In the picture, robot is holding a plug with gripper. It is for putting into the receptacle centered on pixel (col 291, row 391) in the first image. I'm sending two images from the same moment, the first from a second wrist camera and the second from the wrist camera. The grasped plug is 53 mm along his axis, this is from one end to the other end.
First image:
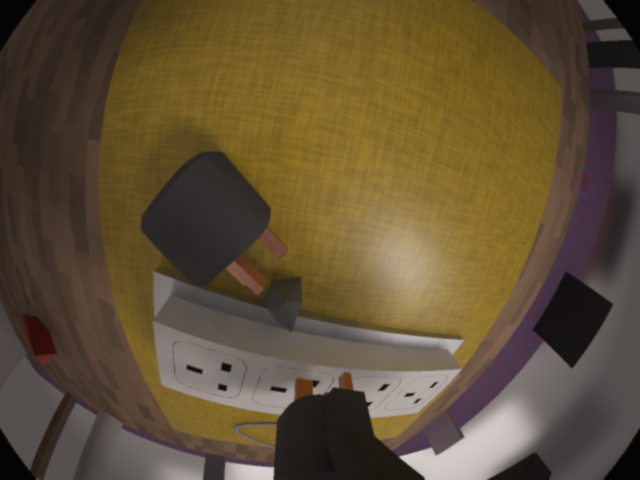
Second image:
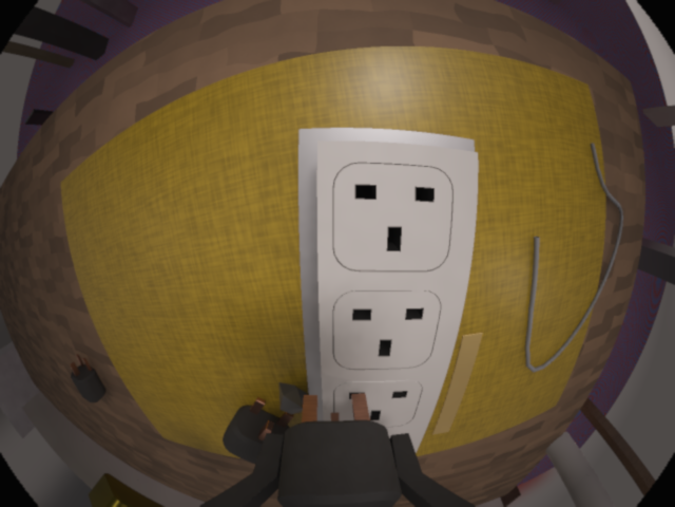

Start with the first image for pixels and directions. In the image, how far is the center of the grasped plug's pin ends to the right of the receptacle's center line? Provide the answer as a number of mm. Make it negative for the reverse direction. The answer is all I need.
14.7
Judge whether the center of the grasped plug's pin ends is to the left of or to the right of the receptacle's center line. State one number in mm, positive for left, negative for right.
-14.7
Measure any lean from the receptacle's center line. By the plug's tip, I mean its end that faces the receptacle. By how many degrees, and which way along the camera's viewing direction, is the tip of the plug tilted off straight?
3° toward the camera
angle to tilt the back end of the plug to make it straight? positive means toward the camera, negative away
+3°
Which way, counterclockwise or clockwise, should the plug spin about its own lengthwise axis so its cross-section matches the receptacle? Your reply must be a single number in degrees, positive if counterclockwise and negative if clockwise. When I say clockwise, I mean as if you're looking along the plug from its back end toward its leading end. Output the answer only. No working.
0
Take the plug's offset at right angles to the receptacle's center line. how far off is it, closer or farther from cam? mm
closer, 17.6 mm
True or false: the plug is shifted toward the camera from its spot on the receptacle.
True
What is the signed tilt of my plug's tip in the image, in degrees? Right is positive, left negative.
5°
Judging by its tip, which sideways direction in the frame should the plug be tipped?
Left
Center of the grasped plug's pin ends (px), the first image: (317, 382)
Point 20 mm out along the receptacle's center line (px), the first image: (293, 421)
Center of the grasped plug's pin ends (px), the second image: (334, 408)
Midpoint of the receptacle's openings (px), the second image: (376, 407)
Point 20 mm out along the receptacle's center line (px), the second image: (380, 437)
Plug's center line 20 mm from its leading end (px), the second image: (336, 442)
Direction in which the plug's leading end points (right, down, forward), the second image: [-0.04, -0.30, 0.95]
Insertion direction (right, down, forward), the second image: [0.04, -0.24, 0.97]
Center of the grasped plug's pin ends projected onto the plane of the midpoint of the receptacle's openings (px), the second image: (335, 398)
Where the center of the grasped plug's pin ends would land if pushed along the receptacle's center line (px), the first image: (316, 372)
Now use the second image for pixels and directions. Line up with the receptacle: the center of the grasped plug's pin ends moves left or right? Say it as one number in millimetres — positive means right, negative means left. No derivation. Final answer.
21.3
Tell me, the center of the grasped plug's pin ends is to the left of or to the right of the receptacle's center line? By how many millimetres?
21.3 mm left
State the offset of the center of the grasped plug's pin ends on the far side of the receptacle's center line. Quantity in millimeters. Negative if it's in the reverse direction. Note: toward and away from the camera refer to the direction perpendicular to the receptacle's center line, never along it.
-8.6
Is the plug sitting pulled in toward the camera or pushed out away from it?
Pulled in toward the camera, 8.6 mm.
